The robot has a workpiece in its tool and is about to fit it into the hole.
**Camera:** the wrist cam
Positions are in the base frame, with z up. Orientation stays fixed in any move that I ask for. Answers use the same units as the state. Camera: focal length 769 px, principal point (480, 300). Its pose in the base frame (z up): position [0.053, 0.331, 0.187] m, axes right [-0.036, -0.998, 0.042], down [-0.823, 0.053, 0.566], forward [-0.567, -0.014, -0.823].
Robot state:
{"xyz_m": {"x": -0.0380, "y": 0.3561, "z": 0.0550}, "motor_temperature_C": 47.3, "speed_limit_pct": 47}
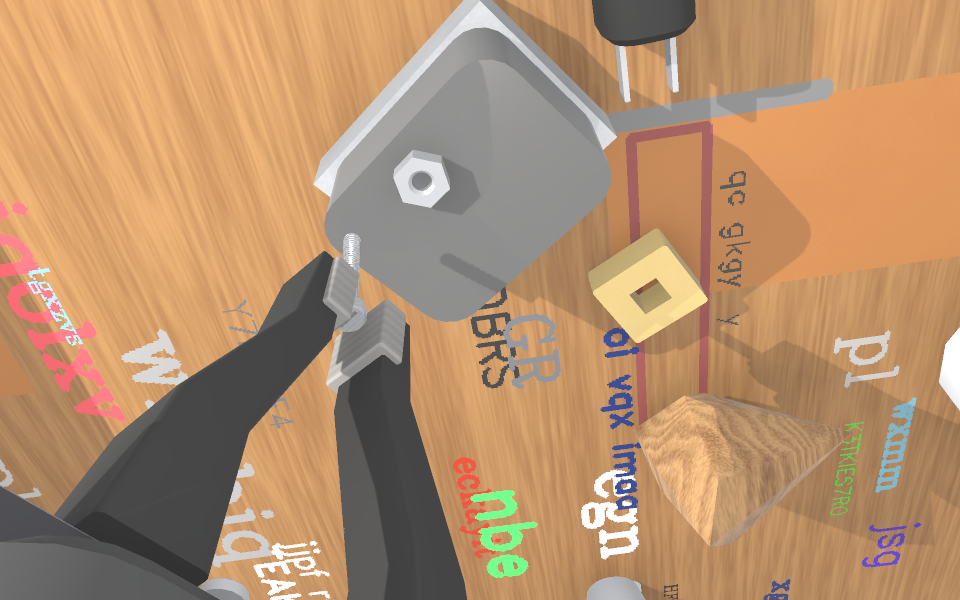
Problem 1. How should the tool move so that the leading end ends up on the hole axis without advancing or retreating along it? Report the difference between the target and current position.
{"x": 0.0094, "y": -0.0167, "z": 0.0000}
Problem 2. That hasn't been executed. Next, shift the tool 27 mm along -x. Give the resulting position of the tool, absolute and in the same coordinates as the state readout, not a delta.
{"x": -0.0650, "y": 0.3561, "z": 0.0550}
